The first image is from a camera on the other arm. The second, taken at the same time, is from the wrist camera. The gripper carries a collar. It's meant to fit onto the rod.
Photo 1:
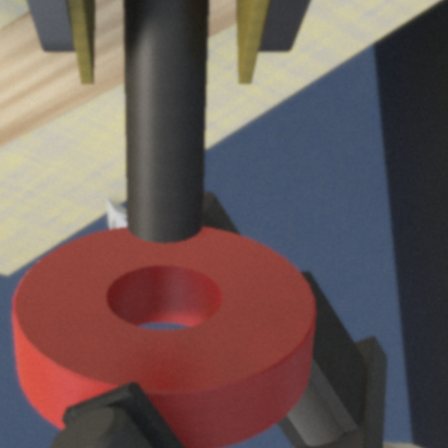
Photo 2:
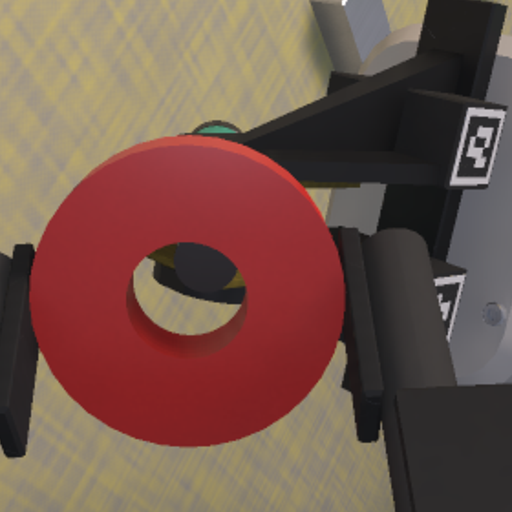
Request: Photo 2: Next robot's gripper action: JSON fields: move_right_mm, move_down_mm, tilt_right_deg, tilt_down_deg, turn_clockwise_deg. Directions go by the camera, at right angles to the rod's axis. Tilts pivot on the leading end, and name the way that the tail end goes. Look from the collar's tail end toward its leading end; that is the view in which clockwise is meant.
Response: {"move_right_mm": 1.8, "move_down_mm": 0.3, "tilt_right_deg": 0, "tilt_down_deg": 0, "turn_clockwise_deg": 0}
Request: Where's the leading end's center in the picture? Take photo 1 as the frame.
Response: (164, 296)
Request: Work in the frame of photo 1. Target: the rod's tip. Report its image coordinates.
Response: (164, 224)
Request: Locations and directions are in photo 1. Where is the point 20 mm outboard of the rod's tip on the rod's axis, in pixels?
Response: (163, 360)
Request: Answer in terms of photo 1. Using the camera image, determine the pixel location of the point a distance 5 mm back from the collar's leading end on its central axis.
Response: (164, 328)
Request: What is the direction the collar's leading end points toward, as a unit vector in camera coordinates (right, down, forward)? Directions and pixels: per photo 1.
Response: [0.00, -0.86, -0.52]
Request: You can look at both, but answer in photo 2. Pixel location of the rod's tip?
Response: (206, 261)
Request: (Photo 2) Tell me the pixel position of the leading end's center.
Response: (190, 281)
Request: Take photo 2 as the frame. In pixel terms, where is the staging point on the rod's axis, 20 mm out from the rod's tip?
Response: (202, 302)
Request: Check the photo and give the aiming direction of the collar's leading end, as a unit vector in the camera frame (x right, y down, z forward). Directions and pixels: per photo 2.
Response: [0.01, -0.22, 0.97]
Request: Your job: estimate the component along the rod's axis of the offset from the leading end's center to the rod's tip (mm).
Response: 11.4
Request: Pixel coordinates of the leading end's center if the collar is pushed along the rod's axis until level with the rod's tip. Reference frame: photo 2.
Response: (193, 259)
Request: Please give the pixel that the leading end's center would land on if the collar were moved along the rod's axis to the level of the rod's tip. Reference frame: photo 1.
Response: (164, 216)
